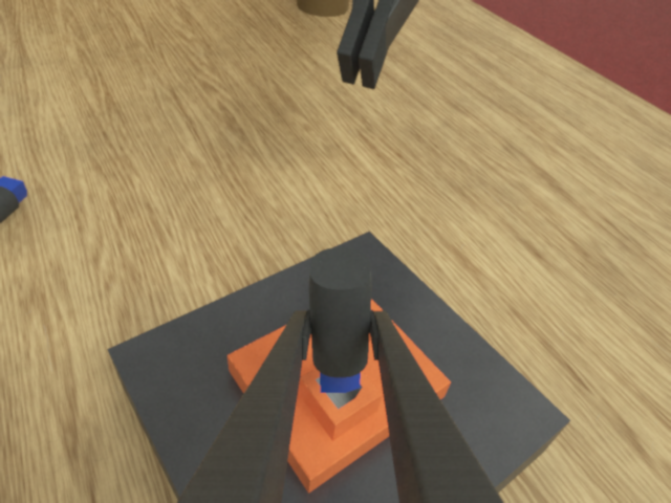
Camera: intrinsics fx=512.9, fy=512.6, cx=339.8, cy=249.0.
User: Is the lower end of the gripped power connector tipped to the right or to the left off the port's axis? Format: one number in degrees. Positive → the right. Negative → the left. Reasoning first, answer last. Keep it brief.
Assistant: Lower end at (340, 375)
50 mm back along its center line: (340, 272)
If it were straight, that would be at (355, 287)
The difference has a component of 17.2 px to the left
At about 3.28 px/mm, that's 17.2 / 3.28 = 5.2 mm
Its top leans asin(5.2 / 50) = 6° that way, so its lower end points to the right
Answer: 6
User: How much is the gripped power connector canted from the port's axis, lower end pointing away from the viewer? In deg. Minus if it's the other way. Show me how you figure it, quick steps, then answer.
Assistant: Lower end at (340, 375)
50 mm back along its center line: (340, 272)
If it were straight, that would be at (355, 287)
The difference has a component of 13.1 px away from the viewer
At about 2.43 px/mm, that's 13.1 / 2.43 = 5.4 mm
Its top leans asin(5.4 / 50) = 6° that way, so its lower end points toward the viewer
Answer: -6
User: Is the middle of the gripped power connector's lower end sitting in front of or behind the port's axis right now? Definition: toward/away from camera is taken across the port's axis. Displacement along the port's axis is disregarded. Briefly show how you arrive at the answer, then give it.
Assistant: Lower end at (340, 375), port at (340, 385)
Gap along the axis ≈ 21.6 mm
Pushed straight in, it lands at (335, 404)
Its miss has a component of 19.9 px toward the viewer
Scale that way ≈ 2.22 px/mm
Offset = 19.9 / 2.22 = 9.0 mm
Answer: In front
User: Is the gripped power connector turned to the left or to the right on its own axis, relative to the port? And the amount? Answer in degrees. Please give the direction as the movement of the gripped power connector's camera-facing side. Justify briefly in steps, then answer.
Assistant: Across its lower end, its midline runs from (321, 375) to (359, 375)
Matched to the port, that would run from (324, 385) to (355, 366)
So it's rolled about 37° to the left
Answer: Left, 37 degrees
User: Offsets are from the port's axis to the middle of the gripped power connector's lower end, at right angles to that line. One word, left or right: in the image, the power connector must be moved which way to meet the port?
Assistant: right
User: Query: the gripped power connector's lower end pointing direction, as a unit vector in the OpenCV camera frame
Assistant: [0.00, 0.79, 0.61]
